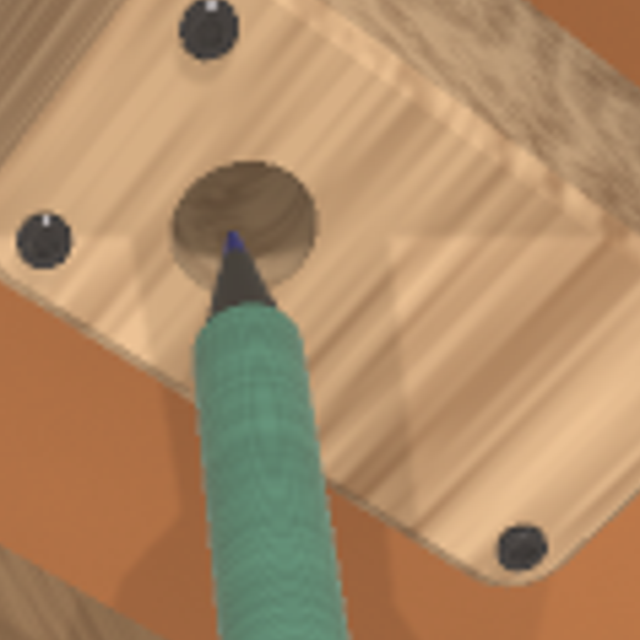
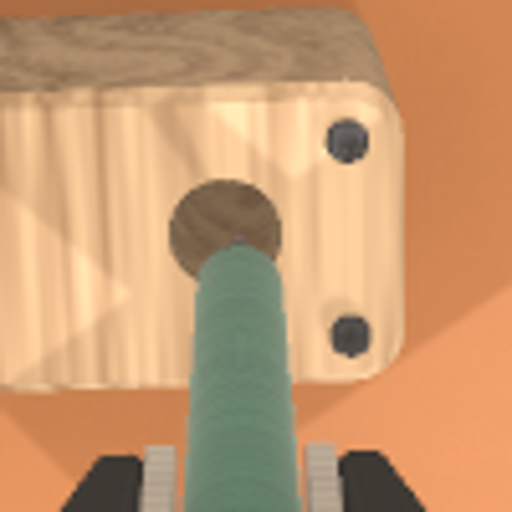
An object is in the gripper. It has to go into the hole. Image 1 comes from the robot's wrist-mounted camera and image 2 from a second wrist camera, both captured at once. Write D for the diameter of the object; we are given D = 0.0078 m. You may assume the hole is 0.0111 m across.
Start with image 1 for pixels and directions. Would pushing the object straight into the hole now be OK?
Yes. It's lined up and straight, so push it straight in.
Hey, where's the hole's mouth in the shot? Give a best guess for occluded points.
(243, 230)
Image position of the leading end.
(232, 234)
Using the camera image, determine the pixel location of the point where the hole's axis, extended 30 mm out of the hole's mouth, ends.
(282, 448)
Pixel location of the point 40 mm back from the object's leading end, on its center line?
(273, 557)
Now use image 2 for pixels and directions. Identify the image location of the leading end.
(239, 240)
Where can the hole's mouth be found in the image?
(225, 234)
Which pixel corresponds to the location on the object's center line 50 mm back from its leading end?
(240, 417)
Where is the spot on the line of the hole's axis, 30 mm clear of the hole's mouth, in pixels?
(224, 336)
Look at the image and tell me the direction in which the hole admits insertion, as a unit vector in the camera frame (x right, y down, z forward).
[0.01, -0.32, 0.95]
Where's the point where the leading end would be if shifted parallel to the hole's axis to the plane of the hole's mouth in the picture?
(239, 234)
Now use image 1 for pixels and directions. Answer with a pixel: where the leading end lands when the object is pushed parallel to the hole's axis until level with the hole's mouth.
(230, 220)
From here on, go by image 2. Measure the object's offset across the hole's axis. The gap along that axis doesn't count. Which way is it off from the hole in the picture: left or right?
Right
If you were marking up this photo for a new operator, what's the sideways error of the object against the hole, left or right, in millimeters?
Right, 1 mm
